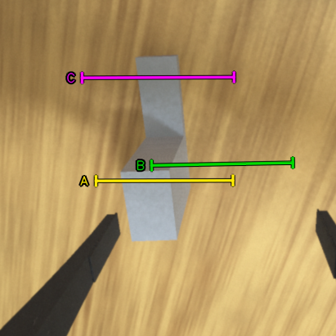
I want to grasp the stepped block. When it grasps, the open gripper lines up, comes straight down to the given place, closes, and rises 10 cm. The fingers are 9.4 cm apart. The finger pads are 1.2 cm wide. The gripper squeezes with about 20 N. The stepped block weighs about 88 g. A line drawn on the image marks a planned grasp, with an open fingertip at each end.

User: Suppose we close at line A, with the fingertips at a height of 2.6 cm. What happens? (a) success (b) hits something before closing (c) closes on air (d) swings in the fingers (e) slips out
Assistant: a
